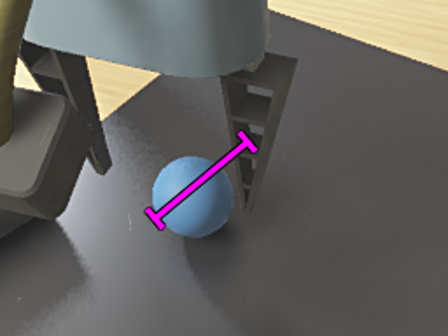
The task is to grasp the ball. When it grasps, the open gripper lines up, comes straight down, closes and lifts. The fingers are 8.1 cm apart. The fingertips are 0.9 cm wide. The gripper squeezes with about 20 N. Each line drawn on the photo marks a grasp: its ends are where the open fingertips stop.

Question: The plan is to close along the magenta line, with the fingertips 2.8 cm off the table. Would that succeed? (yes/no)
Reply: yes
